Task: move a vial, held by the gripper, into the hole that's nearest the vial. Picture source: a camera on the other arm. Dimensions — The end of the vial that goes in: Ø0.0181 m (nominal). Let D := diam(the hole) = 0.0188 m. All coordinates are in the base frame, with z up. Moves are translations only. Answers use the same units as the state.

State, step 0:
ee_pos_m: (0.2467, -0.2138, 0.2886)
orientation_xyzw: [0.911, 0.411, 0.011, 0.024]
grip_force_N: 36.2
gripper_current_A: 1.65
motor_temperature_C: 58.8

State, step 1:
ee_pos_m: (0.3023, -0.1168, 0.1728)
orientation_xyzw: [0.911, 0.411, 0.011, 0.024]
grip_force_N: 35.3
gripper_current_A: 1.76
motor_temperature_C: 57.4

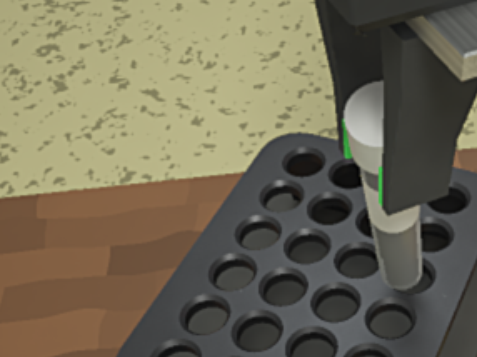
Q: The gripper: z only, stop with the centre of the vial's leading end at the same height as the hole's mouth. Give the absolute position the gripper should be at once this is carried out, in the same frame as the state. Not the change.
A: (0.3023, -0.1168, 0.1621)
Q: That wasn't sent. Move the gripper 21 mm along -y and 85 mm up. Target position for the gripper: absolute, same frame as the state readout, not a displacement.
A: (0.3023, -0.1378, 0.2578)
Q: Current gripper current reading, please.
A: 1.76 A
